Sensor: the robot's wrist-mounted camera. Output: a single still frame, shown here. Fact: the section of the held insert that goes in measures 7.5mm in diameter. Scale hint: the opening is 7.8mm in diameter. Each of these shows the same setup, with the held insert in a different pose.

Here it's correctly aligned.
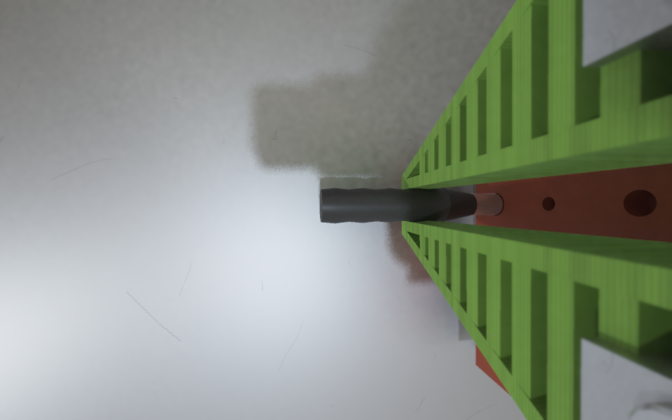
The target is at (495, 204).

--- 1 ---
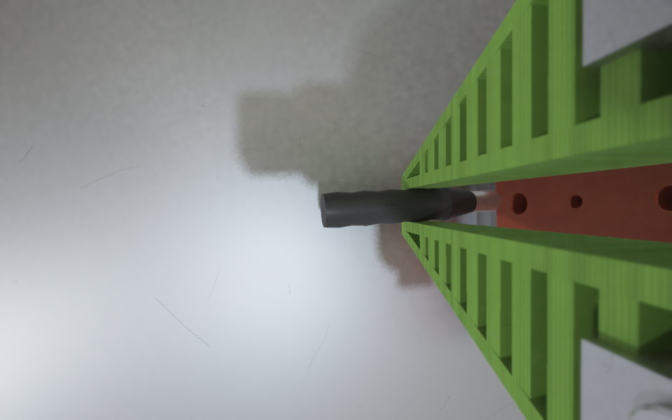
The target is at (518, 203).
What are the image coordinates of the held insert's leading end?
(493, 200)

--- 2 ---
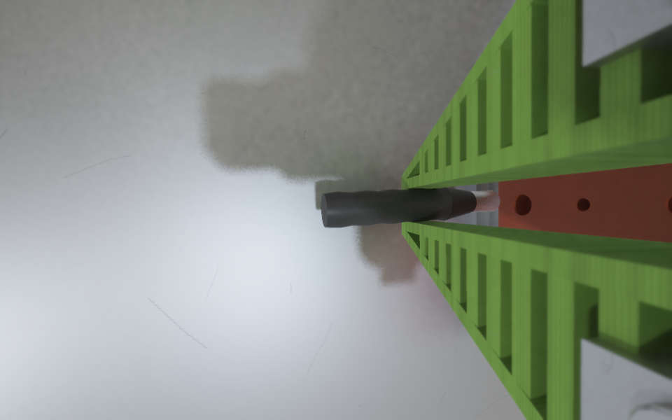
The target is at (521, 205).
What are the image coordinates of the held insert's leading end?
(492, 200)

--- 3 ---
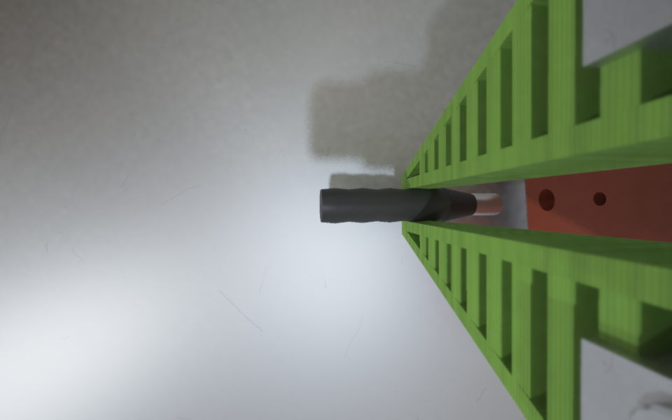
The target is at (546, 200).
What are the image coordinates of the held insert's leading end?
(495, 204)

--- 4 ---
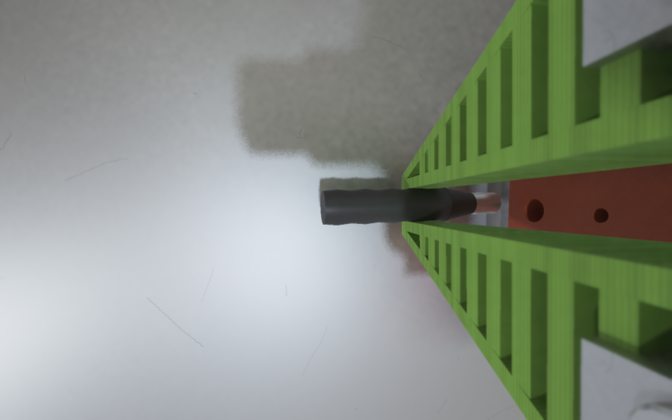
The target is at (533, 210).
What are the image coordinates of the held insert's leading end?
(493, 202)

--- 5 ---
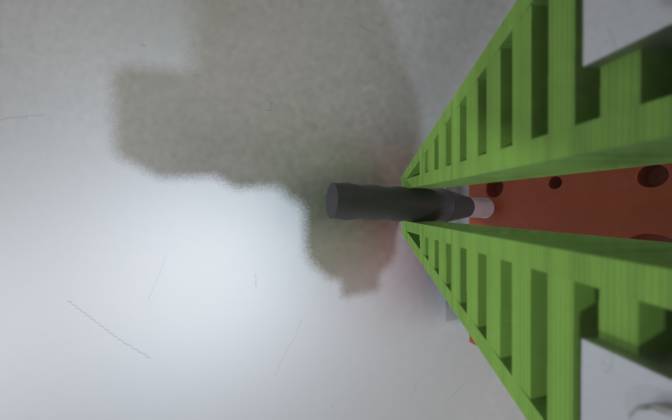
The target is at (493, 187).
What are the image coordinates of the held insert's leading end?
(485, 208)

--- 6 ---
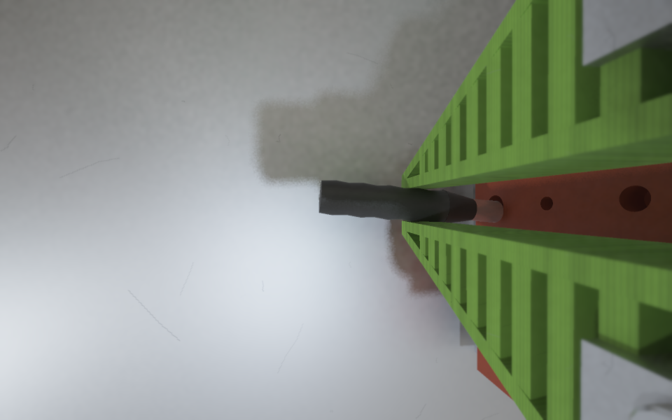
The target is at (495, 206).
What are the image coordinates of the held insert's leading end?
(496, 211)

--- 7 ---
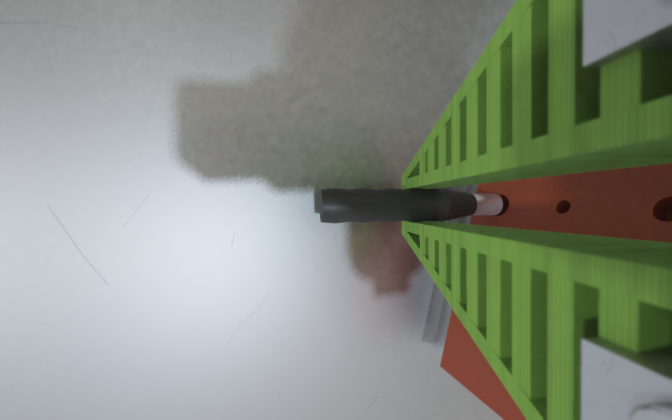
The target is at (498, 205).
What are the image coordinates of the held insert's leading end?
(495, 204)
